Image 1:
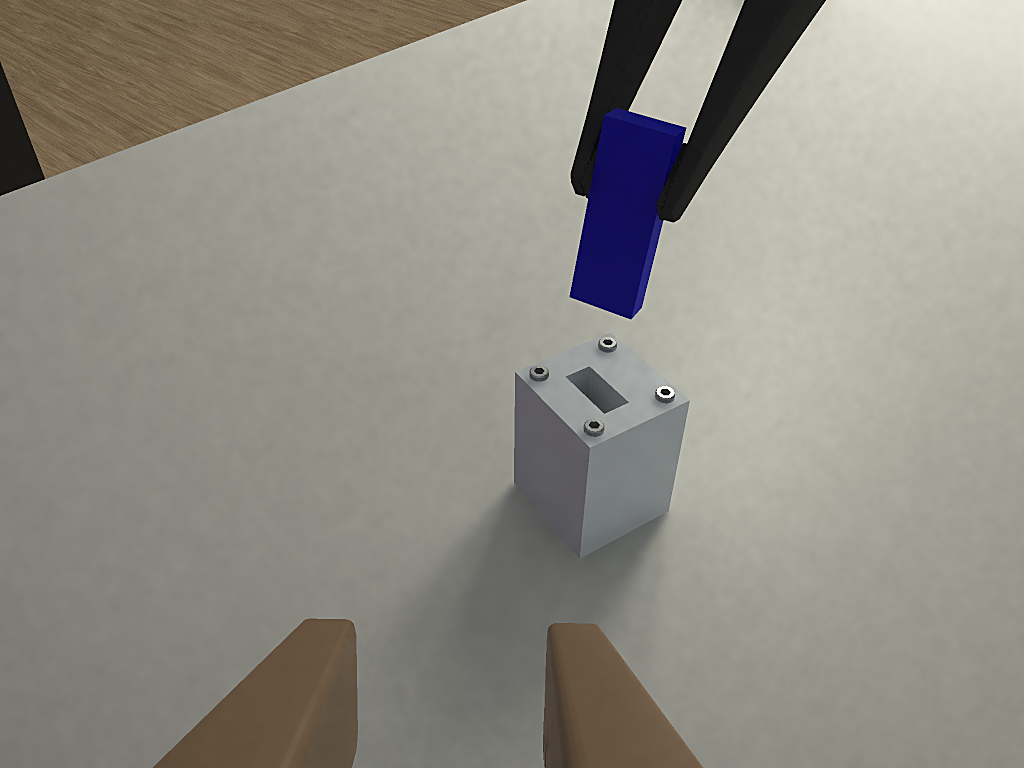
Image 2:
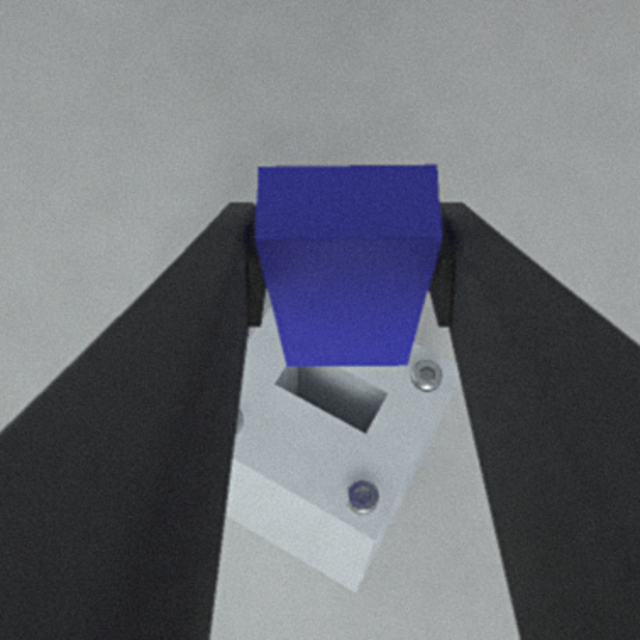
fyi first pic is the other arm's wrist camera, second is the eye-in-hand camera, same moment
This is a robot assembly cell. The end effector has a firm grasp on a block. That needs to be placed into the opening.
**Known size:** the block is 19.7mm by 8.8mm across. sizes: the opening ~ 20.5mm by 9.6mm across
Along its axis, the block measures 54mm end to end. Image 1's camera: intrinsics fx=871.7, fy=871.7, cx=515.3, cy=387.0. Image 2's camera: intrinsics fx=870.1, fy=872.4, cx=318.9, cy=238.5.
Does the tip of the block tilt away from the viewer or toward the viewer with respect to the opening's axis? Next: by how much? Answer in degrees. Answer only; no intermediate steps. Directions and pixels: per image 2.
9° away

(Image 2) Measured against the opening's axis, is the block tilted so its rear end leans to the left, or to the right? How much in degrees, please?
2° left

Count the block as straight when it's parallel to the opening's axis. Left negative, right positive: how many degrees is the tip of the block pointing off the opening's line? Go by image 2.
2°

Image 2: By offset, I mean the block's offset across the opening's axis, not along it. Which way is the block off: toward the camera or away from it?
Toward the camera, 3.6 mm.

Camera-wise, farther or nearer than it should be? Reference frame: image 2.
Nearer

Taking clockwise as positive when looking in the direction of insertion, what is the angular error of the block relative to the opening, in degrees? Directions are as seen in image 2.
-29°

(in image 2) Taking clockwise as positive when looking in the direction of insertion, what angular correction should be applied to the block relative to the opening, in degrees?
29°

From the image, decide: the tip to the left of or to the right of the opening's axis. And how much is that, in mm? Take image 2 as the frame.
1.7 mm right

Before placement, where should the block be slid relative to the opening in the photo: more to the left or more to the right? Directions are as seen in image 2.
It should be slid more to the left.

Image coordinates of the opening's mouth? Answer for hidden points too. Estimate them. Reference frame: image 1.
(596, 389)

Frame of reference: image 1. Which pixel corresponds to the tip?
(605, 302)

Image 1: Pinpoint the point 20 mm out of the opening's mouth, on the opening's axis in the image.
(601, 339)

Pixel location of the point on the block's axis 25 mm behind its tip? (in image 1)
(622, 224)

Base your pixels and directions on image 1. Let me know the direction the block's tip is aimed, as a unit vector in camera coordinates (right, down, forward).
[-0.13, 0.81, 0.57]

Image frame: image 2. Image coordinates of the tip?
(346, 340)

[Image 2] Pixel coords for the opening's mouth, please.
(331, 388)

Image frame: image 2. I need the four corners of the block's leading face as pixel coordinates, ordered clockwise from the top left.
(287, 315), (405, 314), (407, 366), (286, 367)

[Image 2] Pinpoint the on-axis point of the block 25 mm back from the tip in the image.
(347, 290)

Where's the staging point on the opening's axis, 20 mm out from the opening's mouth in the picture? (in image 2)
(335, 345)

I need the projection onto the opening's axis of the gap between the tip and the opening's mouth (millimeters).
30.5

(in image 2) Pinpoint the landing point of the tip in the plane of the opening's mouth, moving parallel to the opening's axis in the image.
(337, 407)

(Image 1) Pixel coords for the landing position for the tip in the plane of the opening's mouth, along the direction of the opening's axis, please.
(598, 381)

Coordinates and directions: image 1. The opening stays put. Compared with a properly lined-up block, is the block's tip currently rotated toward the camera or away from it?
The tip is rotated 7° toward the camera.

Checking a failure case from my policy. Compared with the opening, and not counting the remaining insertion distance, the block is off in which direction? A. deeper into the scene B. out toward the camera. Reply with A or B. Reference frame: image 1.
A

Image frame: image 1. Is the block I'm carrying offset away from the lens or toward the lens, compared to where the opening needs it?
It's offset away from the lens.
